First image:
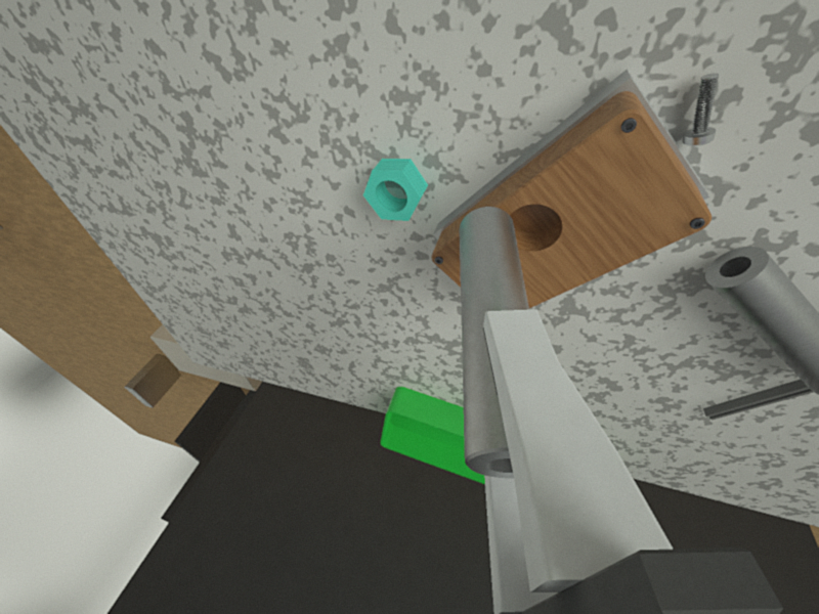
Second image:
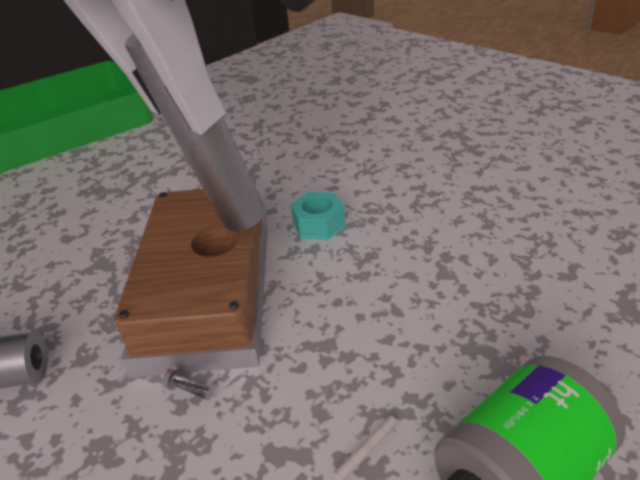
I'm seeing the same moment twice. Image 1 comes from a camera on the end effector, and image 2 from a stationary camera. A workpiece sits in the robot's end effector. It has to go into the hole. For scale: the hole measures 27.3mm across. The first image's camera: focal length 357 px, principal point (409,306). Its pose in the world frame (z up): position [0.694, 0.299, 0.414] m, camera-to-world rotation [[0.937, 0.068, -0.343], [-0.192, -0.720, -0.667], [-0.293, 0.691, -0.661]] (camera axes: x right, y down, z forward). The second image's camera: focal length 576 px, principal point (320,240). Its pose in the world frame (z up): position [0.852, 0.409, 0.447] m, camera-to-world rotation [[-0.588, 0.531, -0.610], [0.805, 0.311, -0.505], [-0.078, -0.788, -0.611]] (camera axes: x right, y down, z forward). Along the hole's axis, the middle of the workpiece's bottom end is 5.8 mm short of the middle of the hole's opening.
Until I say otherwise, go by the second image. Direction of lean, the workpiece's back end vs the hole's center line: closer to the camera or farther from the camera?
Closer
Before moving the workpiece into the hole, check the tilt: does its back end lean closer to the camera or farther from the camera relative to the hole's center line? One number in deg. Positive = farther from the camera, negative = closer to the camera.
-3
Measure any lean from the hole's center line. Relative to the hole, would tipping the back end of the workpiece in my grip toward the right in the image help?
Yes
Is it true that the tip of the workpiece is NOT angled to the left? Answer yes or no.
yes
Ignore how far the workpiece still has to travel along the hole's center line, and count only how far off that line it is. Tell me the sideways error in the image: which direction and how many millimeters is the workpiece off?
Right, 19 mm
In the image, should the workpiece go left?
Yes
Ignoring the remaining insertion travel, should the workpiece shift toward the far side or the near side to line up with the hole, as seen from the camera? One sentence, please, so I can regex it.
It should shift toward the near side.
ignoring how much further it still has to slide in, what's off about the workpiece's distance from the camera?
it's too far
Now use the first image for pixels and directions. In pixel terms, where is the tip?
(486,229)
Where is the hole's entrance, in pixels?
(532,228)
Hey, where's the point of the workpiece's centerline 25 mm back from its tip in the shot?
(489,263)
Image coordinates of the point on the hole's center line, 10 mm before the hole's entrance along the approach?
(531,240)
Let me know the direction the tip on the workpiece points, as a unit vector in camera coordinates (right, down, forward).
[0.08, -0.76, 0.65]
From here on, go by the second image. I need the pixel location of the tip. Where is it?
(243,215)
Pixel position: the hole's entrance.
(214,241)
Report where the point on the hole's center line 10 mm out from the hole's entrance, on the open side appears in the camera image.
(211,227)
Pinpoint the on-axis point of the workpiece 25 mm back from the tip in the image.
(227,182)
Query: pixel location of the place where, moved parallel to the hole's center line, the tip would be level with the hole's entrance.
(245,223)
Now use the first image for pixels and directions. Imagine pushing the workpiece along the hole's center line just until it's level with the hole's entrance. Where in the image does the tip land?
(487,223)
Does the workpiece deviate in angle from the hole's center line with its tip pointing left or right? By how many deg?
13 degrees left
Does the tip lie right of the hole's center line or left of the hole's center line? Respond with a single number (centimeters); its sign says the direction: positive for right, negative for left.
-2.2
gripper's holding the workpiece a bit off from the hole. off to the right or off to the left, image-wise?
to the left
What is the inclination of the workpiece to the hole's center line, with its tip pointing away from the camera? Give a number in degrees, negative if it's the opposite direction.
-4
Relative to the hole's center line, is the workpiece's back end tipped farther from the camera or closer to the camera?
Farther
